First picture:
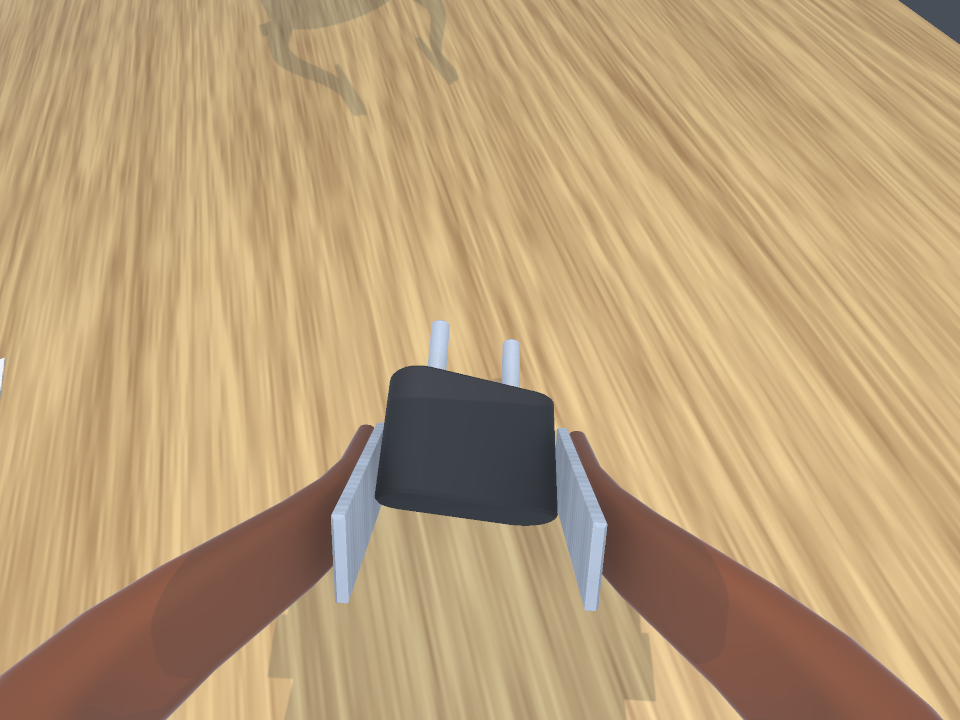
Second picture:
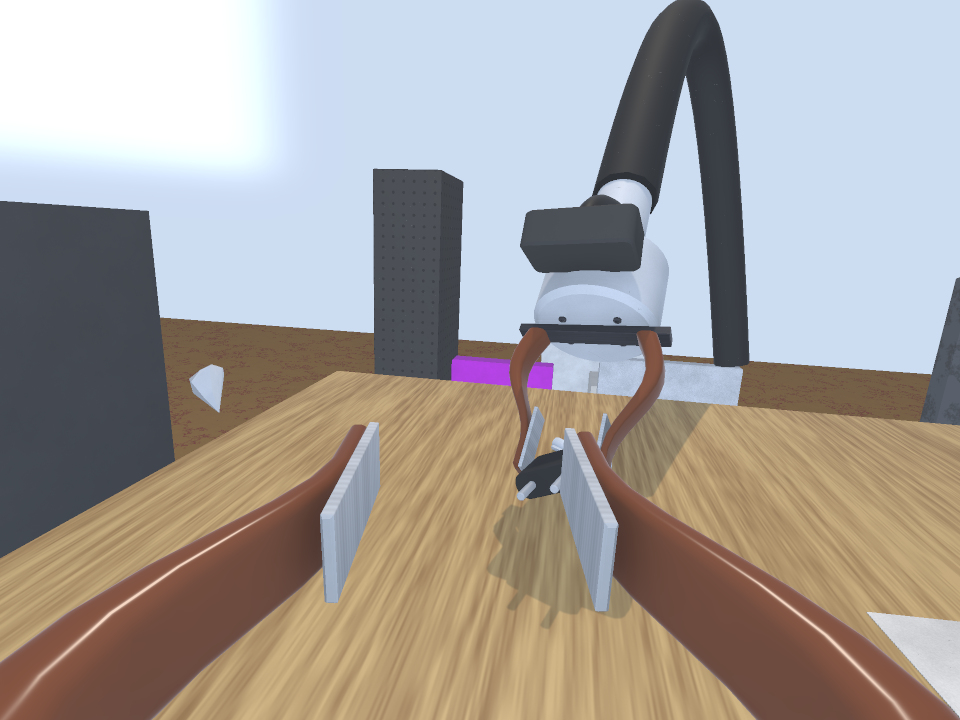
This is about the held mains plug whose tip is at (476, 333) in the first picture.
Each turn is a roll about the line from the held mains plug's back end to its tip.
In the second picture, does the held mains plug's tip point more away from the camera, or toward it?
Toward
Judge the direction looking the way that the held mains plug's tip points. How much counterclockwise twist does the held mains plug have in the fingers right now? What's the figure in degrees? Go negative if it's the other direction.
-22
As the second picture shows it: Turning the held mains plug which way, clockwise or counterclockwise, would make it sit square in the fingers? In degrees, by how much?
22 degrees clockwise
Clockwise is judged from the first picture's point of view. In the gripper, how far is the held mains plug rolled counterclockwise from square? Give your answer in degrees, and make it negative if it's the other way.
-22
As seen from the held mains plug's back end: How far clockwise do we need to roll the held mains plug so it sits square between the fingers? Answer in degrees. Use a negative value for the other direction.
-22
